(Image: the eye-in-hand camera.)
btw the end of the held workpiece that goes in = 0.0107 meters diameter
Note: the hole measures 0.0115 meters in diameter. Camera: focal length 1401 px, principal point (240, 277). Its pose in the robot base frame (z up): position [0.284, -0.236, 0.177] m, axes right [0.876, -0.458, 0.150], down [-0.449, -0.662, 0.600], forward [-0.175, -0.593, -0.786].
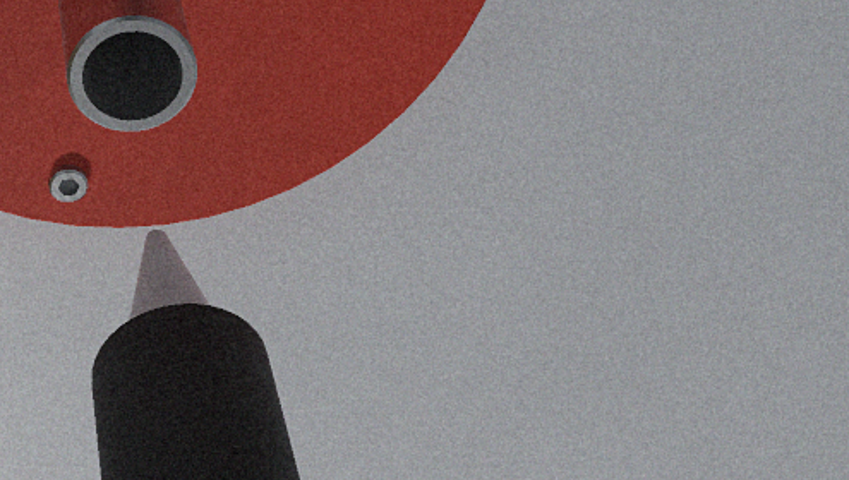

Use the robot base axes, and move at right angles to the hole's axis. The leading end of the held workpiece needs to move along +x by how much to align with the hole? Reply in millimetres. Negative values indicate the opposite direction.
2

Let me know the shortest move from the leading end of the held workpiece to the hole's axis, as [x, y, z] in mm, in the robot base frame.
[2.0, 3.6, 0.0]

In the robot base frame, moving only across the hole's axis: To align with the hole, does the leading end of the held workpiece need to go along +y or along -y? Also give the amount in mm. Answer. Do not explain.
4 mm +y

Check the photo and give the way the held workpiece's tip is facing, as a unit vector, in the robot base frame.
[0.00, 0.00, -1.00]

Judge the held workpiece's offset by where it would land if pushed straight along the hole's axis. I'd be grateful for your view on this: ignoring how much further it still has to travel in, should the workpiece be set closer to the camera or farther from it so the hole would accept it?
closer

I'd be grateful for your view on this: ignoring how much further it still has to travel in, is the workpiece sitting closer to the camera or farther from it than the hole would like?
farther

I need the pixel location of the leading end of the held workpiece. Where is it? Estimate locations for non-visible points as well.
(156, 238)

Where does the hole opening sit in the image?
(132, 76)

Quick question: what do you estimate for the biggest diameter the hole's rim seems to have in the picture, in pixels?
101

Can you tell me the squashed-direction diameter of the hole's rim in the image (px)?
88

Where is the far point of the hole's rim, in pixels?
(140, 119)

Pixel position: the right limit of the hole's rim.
(182, 68)

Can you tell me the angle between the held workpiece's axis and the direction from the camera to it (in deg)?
35.9

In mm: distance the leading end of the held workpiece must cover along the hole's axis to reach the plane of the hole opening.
26 mm

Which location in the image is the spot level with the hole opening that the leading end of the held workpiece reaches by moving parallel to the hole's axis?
(133, 108)
